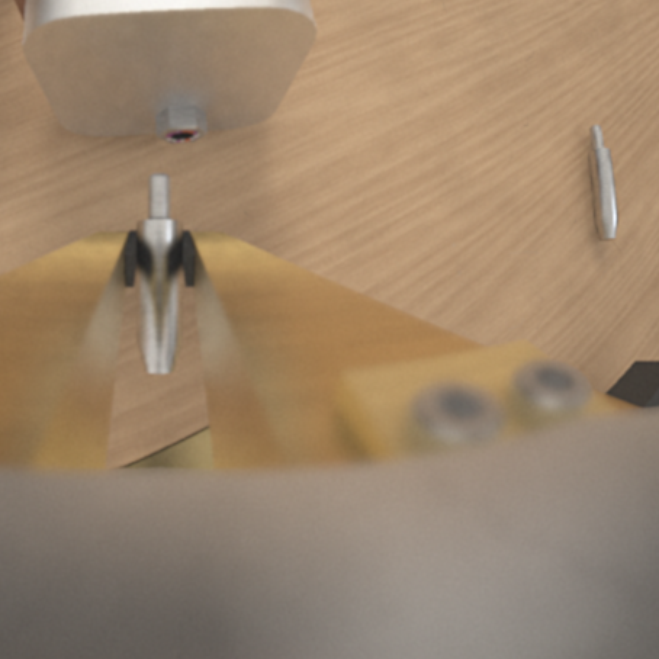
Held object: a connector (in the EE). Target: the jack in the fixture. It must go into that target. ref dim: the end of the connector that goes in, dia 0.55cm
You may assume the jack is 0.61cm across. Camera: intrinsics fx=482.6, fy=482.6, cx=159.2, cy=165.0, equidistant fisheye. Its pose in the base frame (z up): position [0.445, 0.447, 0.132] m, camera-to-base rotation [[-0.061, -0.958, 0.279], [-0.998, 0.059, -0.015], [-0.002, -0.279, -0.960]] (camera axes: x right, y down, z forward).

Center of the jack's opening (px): (182, 136)
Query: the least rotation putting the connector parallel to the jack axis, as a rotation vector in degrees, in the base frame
[0, 4, 4]
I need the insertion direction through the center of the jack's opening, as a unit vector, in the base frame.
[1.00, 0.00, 0.00]
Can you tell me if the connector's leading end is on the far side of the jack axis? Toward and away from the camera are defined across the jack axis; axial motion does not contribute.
No
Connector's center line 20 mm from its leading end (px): (159, 261)
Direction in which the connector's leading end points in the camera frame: [0.00, -0.98, 0.22]
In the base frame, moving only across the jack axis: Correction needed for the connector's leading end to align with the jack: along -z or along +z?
-z
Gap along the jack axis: 11.7 mm
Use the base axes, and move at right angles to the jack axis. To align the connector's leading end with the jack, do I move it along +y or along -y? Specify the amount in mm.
-y, 6.5 mm
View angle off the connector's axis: 79 degrees
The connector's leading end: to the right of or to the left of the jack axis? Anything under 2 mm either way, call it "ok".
Left
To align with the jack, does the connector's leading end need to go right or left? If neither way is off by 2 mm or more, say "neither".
Right
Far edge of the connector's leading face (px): (160, 176)
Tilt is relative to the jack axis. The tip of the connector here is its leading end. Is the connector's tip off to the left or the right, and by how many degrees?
The right, 4°
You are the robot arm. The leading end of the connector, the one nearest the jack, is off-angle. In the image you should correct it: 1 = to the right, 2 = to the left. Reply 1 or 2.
2
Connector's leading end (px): (159, 174)
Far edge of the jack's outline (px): (182, 140)
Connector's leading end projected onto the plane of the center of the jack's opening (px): (156, 128)
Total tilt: 5 degrees
